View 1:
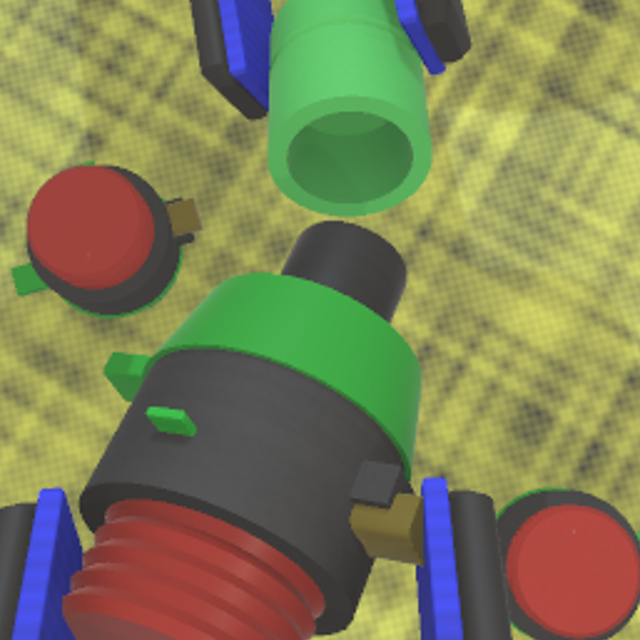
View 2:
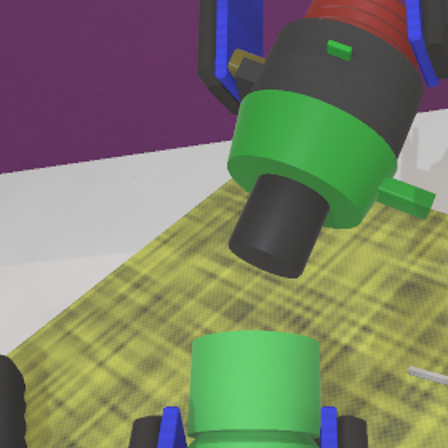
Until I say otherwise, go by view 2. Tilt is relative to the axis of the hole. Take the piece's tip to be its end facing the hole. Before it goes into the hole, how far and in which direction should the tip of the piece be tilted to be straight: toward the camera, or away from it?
4° toward the camera
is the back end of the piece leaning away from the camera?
no
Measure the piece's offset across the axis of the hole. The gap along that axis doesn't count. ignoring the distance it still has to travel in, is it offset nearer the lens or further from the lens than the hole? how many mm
further from the lens, 1.7 mm
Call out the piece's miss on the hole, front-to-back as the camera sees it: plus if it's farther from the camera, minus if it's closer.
+1.7 mm
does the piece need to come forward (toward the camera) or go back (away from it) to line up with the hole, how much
forward, 1.7 mm
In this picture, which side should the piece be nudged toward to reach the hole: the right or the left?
It should be nudged toward the left.
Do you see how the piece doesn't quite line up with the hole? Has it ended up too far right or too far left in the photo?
It's ended up too far right.
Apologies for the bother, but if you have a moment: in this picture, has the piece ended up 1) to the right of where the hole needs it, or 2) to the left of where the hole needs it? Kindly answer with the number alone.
1
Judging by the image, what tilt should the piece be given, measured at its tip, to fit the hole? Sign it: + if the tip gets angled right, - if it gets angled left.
22°
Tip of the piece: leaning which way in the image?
Left
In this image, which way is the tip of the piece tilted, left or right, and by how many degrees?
Left, 22 degrees
